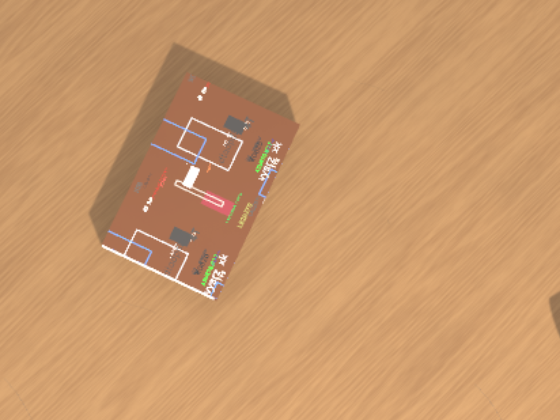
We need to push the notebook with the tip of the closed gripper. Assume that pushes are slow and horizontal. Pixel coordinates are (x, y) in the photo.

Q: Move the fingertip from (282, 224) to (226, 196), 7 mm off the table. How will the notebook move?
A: It slides along with almost no turn.
